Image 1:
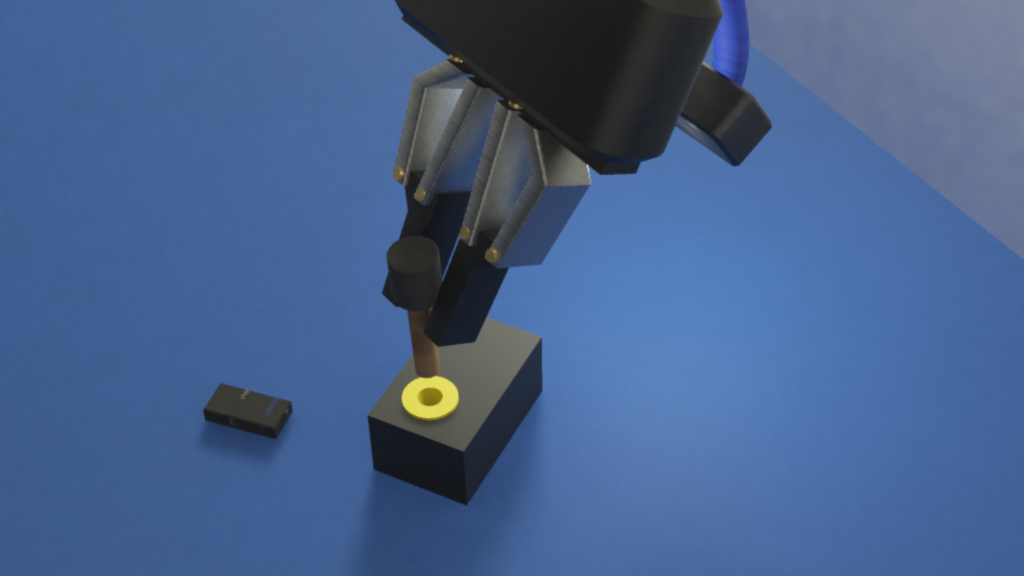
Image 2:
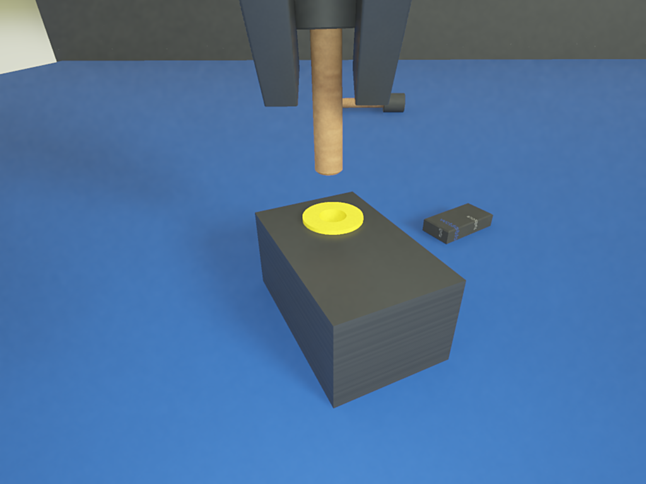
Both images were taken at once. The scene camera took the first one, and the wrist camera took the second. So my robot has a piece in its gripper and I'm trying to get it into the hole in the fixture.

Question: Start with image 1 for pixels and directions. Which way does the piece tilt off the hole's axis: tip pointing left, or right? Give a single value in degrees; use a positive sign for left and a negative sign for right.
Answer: -2
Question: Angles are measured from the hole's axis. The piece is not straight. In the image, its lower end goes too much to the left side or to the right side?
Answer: right
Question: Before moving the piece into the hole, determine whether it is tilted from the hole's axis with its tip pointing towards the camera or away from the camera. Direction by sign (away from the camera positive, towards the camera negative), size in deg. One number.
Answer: 2
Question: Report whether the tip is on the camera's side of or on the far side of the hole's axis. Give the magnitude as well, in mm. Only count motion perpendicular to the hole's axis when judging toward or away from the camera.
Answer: camera's side, 2 mm
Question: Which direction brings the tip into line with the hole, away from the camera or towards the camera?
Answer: away
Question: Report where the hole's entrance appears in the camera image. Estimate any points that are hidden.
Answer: [430, 396]
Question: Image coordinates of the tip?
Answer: [427, 370]
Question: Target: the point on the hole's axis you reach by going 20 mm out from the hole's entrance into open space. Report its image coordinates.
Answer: [427, 361]
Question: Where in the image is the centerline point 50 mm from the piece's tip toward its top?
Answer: [416, 281]
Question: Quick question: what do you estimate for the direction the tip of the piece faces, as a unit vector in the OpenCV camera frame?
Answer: [0.05, 0.69, 0.72]
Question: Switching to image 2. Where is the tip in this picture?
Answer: [328, 171]
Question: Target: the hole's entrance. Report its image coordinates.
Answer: [332, 215]
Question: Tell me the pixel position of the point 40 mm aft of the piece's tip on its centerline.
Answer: [326, 43]
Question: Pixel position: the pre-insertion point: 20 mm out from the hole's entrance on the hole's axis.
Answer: [332, 163]
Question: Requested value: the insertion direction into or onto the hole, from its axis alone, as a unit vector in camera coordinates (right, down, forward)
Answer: [0.01, 0.85, 0.53]
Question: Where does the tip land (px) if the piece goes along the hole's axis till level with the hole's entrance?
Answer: [329, 214]
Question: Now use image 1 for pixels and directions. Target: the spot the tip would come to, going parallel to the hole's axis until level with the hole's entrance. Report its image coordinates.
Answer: [430, 399]
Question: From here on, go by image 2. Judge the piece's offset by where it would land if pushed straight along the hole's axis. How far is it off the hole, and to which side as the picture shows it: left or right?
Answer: 1 mm to the left
